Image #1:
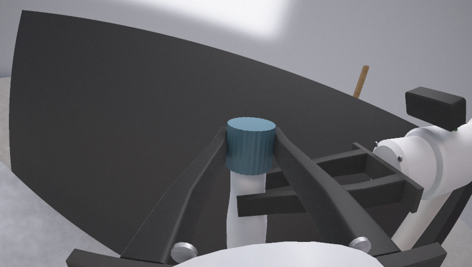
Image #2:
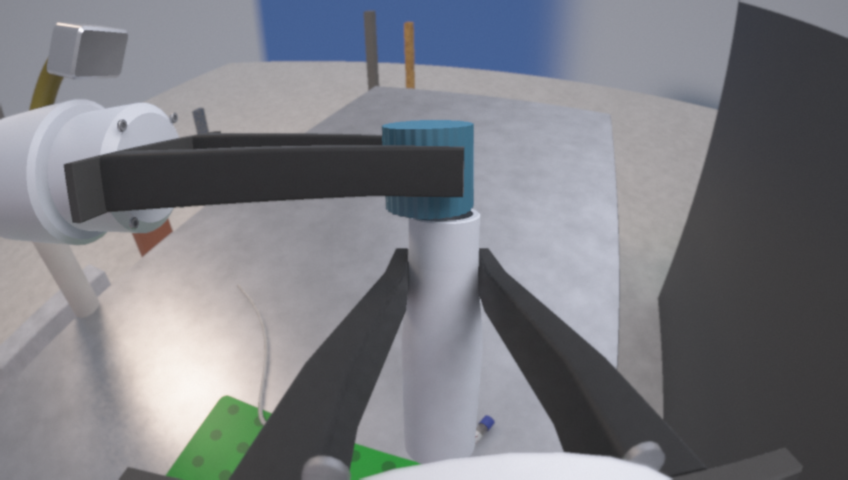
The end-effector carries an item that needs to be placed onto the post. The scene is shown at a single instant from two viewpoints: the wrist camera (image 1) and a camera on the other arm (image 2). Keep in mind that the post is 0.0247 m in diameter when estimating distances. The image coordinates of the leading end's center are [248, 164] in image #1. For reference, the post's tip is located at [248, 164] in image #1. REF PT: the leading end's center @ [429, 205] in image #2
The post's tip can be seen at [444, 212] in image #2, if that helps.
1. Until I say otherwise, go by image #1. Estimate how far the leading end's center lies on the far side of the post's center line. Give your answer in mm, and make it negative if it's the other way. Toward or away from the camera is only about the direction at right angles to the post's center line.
-5
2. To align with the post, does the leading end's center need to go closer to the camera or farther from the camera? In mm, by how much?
farther, 5 mm
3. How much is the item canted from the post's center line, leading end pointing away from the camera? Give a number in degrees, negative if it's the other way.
1.1
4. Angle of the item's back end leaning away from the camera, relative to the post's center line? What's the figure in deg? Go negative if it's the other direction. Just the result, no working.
-1.1
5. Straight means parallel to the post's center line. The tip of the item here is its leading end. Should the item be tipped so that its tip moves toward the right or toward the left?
Its tip should move toward the right.
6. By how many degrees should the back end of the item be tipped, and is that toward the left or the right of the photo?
2.7°, toward the left.
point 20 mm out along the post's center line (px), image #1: [249, 136]
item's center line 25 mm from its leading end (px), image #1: [251, 128]
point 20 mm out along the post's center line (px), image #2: [444, 155]
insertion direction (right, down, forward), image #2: [0.00, 0.95, 0.31]
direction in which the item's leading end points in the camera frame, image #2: [0.03, 0.94, 0.35]
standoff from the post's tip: 2 mm
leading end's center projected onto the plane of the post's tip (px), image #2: [429, 212]
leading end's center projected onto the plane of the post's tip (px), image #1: [248, 167]
